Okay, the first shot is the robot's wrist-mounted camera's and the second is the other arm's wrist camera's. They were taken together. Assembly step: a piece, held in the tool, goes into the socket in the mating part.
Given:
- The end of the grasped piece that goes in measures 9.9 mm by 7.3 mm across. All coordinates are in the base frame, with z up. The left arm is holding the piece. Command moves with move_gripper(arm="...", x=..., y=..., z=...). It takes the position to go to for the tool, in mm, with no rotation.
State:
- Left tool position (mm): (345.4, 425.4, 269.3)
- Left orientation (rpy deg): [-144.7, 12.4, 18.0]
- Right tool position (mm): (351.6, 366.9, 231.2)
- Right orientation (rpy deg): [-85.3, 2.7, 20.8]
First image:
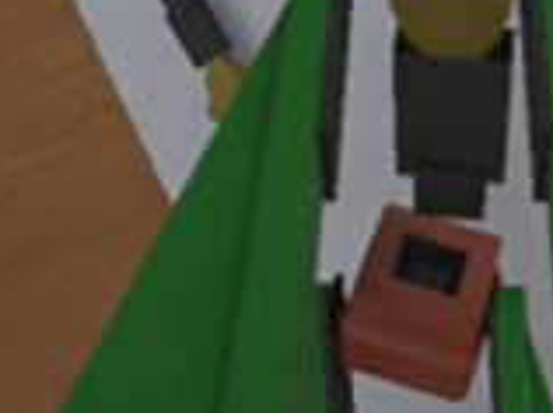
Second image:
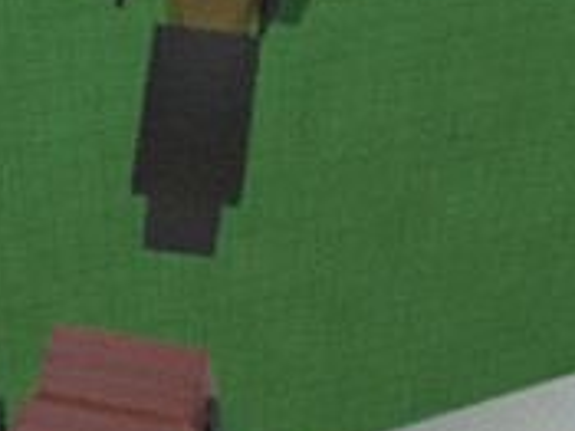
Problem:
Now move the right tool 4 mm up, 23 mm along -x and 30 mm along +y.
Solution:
move_gripper(arm="right", x=328.6, y=396.9, z=235.2)
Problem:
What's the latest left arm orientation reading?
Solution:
[-144.7, 12.4, 18.0]
